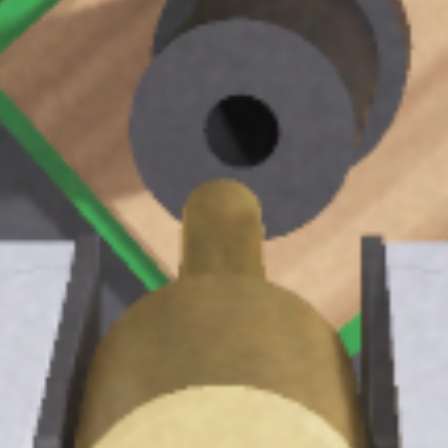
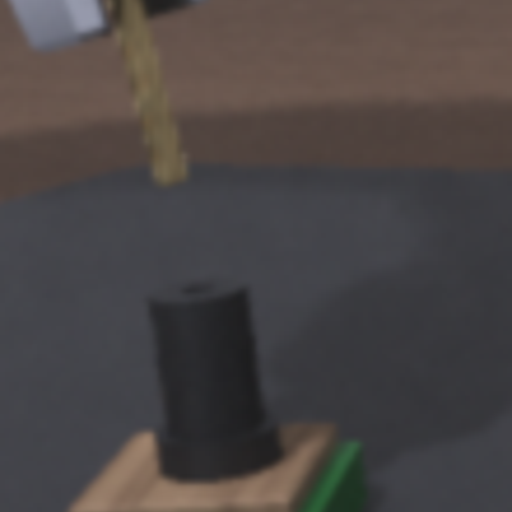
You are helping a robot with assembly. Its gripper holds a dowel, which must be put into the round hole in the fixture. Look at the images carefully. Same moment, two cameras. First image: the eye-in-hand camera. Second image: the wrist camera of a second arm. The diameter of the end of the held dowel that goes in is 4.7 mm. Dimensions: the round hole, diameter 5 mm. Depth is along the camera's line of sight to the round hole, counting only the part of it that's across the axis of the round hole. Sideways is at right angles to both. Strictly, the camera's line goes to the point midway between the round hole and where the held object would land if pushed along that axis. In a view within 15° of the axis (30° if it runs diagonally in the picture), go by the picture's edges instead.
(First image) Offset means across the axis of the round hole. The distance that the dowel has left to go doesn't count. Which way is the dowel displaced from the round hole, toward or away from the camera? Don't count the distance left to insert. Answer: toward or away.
away
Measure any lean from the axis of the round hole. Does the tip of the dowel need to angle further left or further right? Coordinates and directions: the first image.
Further right
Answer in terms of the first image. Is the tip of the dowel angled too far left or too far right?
Too far left
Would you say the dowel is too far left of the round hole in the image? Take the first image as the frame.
No
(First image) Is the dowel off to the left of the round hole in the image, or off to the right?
It's off to the right.
